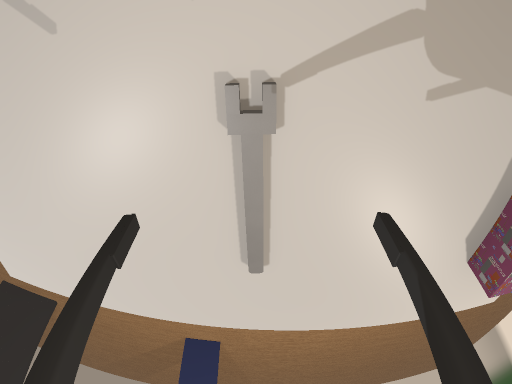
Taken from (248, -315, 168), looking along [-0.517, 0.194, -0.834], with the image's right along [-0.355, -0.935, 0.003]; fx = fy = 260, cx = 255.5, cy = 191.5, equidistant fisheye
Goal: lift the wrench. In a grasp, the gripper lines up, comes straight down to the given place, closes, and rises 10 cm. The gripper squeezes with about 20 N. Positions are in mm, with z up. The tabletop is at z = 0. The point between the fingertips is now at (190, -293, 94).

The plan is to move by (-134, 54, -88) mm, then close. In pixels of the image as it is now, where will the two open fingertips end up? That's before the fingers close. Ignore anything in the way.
(206, 275) and (299, 274)

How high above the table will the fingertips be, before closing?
6 mm

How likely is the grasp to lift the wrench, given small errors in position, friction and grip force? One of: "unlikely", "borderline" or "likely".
unlikely

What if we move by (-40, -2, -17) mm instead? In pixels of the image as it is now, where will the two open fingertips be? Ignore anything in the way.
(195, 254) and (370, 250)

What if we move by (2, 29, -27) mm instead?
(113, 198) and (297, 197)
